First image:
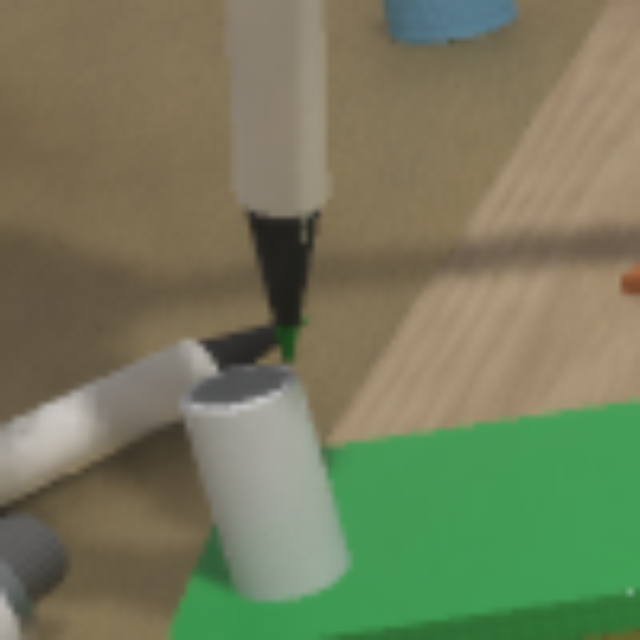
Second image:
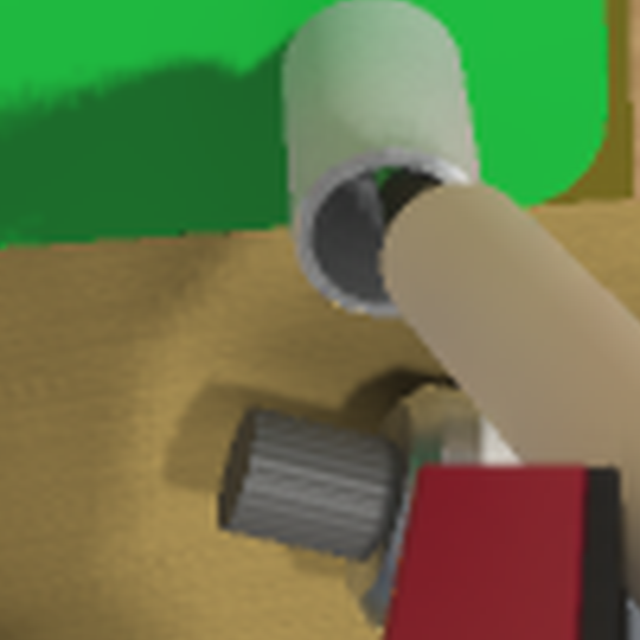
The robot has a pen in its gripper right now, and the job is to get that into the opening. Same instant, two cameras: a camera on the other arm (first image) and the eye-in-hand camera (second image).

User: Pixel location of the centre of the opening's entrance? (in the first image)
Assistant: [238, 385]
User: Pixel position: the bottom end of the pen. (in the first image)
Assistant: [288, 361]
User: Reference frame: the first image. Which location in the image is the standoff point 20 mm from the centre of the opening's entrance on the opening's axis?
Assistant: [190, 217]
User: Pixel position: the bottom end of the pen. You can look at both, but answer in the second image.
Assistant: [382, 174]
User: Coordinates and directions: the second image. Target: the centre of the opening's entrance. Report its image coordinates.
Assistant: [392, 236]
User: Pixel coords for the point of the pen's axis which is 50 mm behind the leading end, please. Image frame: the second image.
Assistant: [592, 403]
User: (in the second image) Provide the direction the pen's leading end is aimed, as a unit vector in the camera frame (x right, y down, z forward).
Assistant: [-0.36, -0.29, 0.89]
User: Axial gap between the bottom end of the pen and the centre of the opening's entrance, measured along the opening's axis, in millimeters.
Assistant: 2 mm
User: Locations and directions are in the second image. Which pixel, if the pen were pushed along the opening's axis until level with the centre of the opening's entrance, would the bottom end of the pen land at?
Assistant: [380, 161]
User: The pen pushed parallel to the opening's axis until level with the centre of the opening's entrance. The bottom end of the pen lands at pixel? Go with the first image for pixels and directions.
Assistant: [292, 376]
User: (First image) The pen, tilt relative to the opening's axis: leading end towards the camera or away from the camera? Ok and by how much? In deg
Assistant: Away, 14°
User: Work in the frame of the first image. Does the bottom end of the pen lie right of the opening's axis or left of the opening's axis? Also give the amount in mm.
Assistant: Right, 6 mm
